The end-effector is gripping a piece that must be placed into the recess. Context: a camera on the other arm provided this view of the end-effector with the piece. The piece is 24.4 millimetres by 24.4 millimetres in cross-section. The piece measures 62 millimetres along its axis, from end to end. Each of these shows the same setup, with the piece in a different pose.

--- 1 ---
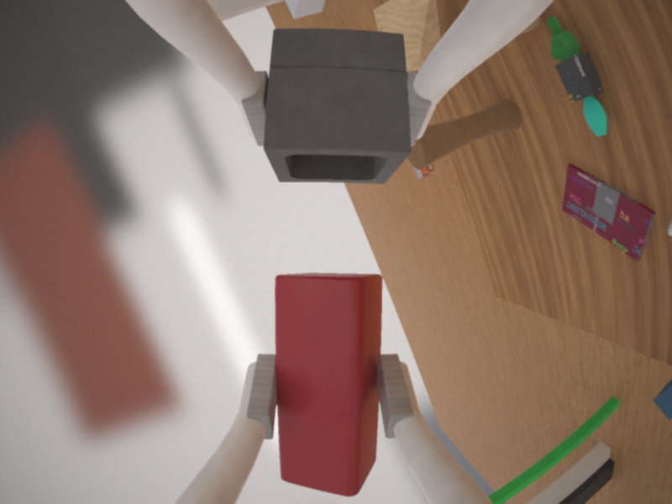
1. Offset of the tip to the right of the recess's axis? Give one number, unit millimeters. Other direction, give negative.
-1
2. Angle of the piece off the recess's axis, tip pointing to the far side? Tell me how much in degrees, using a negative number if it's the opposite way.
0
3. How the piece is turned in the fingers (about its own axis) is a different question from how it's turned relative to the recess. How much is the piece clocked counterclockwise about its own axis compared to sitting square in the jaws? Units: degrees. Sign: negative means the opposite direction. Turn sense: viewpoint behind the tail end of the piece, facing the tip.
+23
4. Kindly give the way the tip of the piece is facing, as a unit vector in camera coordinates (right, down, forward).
[0.01, -1.00, 0.03]
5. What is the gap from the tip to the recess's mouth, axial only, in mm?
29 mm

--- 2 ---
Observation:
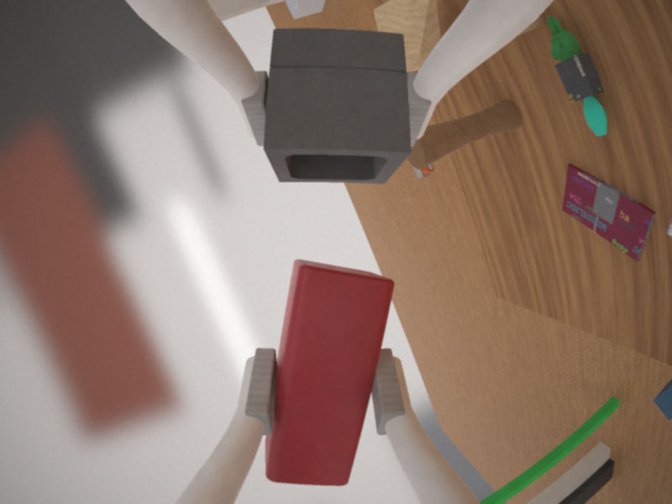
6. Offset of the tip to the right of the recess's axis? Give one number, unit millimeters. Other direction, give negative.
+2
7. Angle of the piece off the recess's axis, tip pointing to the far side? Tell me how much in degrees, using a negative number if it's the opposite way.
-2
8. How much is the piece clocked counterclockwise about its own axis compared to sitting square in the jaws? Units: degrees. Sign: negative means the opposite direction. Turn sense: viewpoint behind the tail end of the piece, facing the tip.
-8
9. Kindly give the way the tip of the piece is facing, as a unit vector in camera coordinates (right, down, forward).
[0.18, -0.98, -0.01]
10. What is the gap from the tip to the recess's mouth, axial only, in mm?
28 mm

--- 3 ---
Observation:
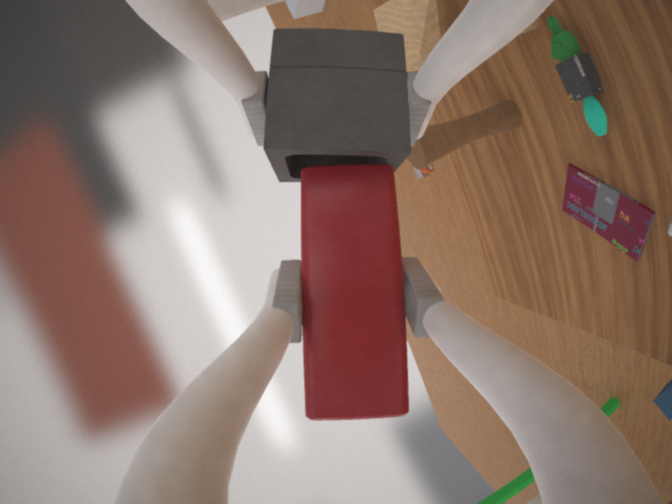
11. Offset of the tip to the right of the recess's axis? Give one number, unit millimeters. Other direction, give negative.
+3
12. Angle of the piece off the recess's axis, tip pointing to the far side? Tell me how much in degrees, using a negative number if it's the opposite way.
+12
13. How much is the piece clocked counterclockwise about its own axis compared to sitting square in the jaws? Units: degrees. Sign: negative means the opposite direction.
+4
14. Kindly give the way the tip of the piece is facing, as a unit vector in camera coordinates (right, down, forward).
[-0.03, -0.97, 0.23]
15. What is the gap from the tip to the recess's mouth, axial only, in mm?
3 mm

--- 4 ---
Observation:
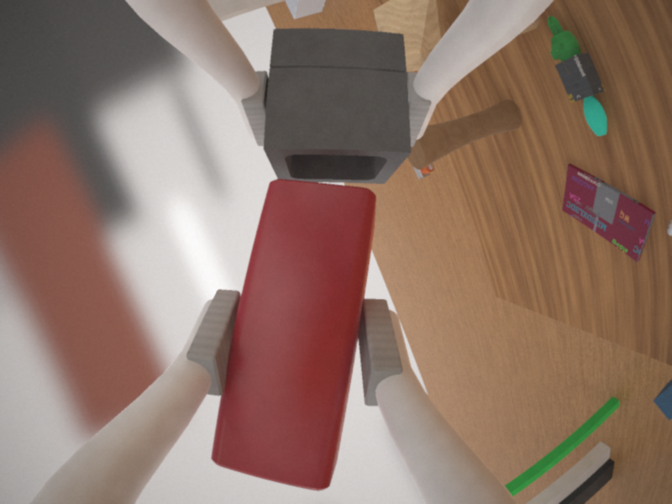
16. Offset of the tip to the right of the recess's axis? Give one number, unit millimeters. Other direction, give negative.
-2
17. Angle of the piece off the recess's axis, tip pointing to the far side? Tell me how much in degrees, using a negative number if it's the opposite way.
+16
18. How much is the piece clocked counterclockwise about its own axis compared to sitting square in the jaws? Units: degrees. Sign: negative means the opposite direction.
+8
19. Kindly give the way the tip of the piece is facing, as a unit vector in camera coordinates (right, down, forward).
[0.16, -0.94, 0.30]
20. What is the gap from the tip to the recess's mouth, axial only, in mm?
12 mm

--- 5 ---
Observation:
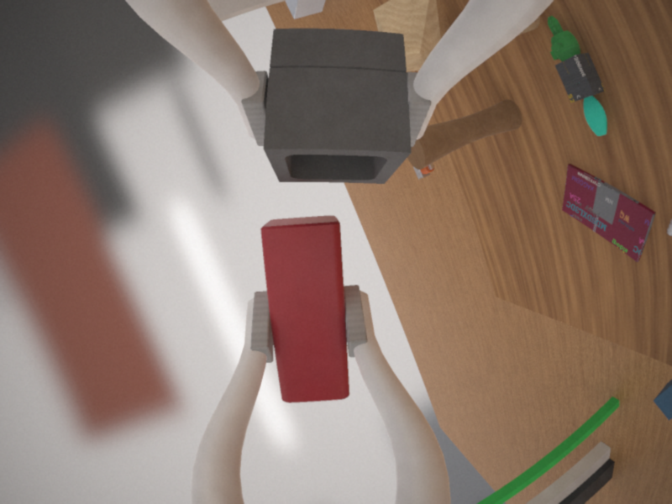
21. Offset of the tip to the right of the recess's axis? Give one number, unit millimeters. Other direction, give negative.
-10
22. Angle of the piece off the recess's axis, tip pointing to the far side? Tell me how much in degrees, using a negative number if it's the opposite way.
-12
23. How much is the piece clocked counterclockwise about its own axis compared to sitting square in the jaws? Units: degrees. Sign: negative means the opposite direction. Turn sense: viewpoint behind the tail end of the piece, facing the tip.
0
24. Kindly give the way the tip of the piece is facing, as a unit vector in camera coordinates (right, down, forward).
[-0.06, -0.98, -0.19]
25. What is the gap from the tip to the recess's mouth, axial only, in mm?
12 mm

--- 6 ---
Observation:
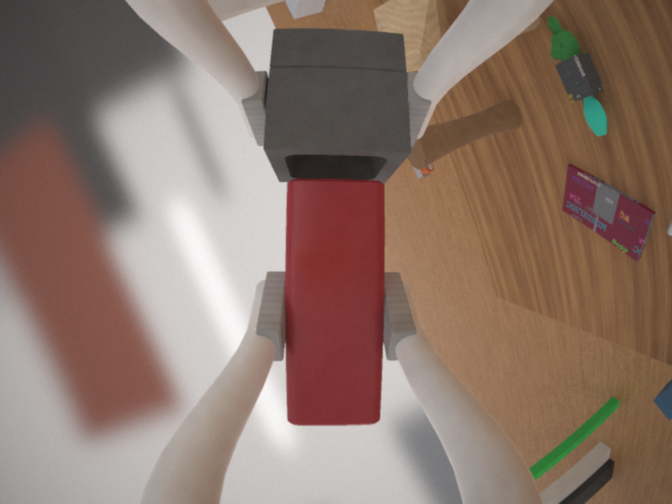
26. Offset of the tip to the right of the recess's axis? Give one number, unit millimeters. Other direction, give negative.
0
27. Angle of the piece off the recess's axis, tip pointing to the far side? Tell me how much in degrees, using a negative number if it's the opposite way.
0
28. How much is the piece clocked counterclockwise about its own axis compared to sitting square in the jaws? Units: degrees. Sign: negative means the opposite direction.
0
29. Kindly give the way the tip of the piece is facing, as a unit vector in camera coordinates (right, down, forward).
[0.01, -1.00, 0.03]
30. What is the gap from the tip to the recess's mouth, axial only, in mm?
6 mm

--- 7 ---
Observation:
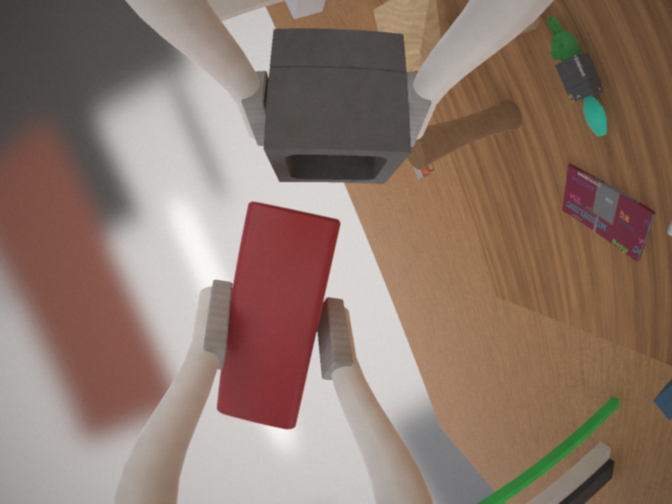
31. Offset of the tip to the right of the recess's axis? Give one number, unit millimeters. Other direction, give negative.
-10
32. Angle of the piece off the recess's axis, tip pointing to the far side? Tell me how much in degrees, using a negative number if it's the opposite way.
-8
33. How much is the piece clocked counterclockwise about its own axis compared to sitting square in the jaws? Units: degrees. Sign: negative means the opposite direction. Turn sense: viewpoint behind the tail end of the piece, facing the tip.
+17
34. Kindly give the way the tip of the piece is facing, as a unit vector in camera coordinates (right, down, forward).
[0.22, -0.97, -0.10]
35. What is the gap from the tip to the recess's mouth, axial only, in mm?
11 mm

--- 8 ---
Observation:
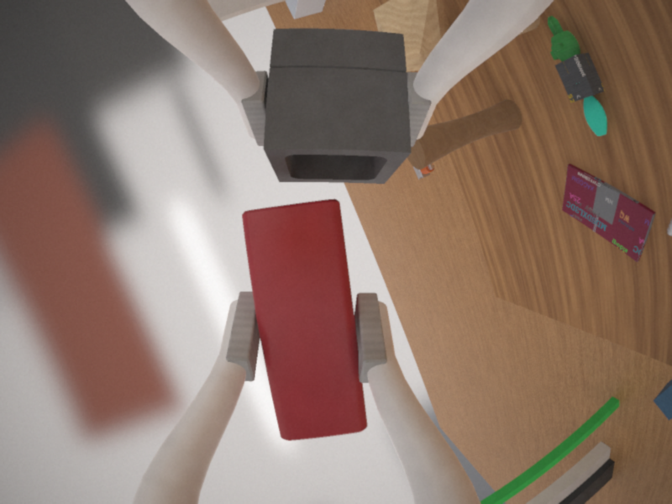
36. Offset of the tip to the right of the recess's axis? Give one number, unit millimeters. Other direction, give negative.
-11
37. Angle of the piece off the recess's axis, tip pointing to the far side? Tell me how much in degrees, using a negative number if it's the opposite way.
-4
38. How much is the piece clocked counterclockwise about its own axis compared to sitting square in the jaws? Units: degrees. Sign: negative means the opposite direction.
0
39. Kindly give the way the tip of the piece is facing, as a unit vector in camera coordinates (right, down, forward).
[-0.13, -0.99, -0.05]
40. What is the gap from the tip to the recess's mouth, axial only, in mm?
11 mm
